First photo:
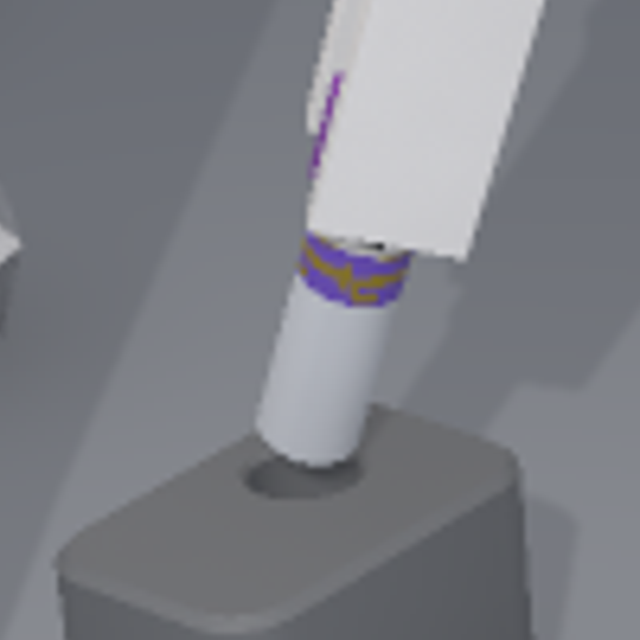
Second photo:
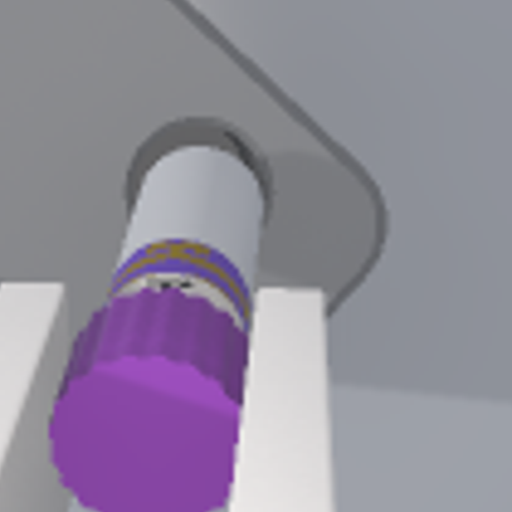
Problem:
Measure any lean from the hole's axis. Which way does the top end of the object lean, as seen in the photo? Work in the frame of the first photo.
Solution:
Right
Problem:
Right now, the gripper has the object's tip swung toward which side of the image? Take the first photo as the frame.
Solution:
Left
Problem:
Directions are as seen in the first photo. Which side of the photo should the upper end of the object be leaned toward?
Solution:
The left.
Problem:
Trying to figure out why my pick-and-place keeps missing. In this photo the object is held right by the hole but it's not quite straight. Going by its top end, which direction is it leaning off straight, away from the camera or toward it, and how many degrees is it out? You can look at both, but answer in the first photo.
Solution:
Toward the camera, 10.7°
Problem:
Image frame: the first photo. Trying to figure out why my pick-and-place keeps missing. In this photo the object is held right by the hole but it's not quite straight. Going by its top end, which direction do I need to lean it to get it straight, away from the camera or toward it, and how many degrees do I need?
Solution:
Away from the camera, 10.7°
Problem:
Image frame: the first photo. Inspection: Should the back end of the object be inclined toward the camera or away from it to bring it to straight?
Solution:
The back end should be inclined 10.7° away from the camera.
